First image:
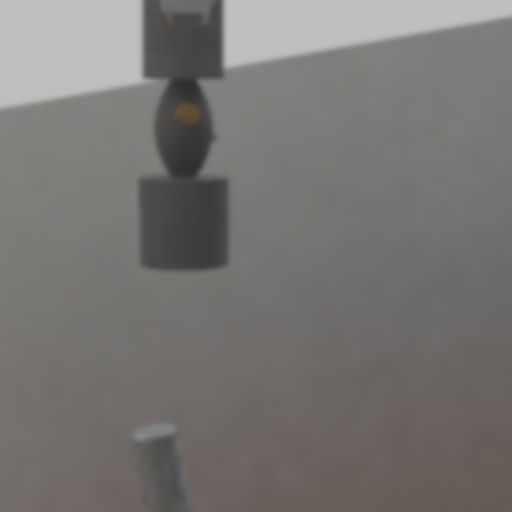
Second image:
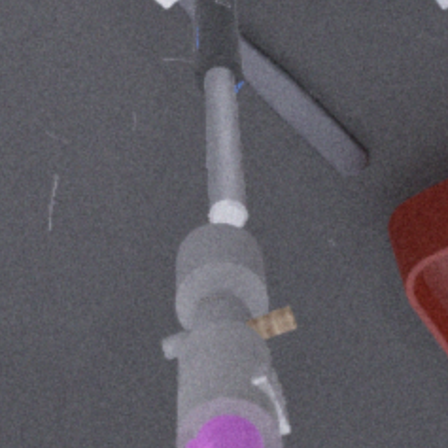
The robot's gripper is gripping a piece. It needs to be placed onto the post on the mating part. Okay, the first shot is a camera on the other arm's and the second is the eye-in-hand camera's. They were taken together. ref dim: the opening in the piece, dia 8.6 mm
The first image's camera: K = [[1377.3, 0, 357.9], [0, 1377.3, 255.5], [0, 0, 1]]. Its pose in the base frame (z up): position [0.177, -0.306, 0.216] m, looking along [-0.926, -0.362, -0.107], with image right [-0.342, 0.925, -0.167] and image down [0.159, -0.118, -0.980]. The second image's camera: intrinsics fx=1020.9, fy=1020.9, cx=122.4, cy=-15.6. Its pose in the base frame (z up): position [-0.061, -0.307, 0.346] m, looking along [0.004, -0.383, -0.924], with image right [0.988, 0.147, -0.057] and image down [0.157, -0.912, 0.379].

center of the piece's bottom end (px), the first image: [184, 264]
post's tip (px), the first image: [153, 428]
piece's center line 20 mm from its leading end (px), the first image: [183, 149]
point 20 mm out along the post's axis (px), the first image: [132, 317]
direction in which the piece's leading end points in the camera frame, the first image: [-0.01, 0.99, 0.13]
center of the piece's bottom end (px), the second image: [219, 261]
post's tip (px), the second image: [228, 218]
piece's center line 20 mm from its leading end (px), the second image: [222, 319]
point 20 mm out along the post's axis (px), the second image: [232, 280]
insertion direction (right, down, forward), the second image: [0.06, -0.38, 0.92]
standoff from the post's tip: 0.0276 m
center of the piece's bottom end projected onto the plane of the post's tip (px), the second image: [215, 177]
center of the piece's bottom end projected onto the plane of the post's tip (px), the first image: [212, 417]
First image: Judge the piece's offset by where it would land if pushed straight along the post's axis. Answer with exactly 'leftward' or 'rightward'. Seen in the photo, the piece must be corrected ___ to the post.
leftward
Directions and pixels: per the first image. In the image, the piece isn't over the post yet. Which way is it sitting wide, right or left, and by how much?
Right, 10.4 mm
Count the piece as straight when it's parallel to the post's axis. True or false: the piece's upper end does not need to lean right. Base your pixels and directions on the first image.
true
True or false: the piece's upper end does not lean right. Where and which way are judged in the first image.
false
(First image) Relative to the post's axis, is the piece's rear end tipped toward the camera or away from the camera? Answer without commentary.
toward
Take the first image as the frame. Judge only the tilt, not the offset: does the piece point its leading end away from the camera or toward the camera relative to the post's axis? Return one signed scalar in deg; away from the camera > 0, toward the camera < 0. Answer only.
3
